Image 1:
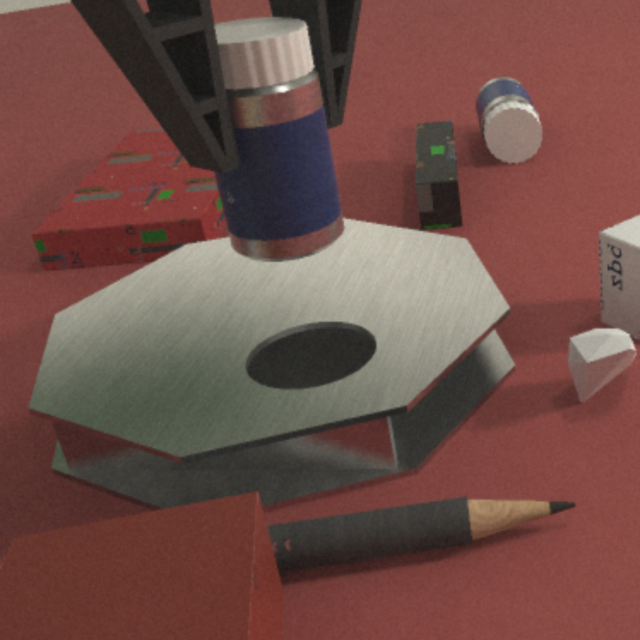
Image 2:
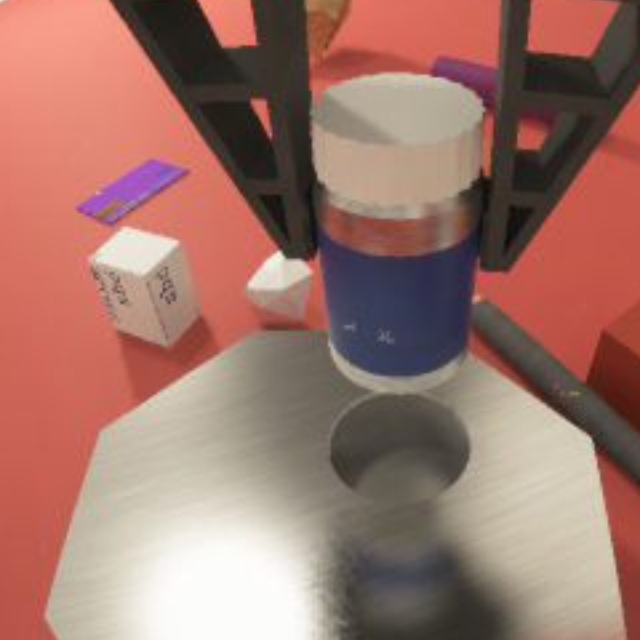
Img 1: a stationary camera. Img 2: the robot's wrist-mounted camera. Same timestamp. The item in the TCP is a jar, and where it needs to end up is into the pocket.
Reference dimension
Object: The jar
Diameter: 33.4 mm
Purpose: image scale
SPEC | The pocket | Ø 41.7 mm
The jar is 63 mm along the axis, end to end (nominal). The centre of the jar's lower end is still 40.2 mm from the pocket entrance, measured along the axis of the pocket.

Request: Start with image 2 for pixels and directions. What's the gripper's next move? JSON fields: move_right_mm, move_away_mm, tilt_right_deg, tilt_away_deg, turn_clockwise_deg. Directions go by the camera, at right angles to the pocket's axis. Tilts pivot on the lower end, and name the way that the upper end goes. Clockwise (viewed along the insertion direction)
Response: {"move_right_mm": 0.0, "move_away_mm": -0.4, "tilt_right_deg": 0, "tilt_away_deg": 0, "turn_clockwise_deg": 0}
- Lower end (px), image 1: [289, 240]
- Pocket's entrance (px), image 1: [311, 353]
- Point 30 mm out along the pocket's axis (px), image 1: [294, 270]
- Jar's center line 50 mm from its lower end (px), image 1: [256, 77]
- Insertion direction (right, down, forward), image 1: [0.05, 0.88, 0.47]
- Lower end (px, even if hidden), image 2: [399, 346]
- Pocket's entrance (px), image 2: [399, 442]
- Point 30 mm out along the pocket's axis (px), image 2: [399, 374]
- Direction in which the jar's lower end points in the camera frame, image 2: [0.03, 0.68, 0.74]
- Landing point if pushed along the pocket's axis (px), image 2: [399, 441]
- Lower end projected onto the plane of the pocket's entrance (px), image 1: [312, 353]
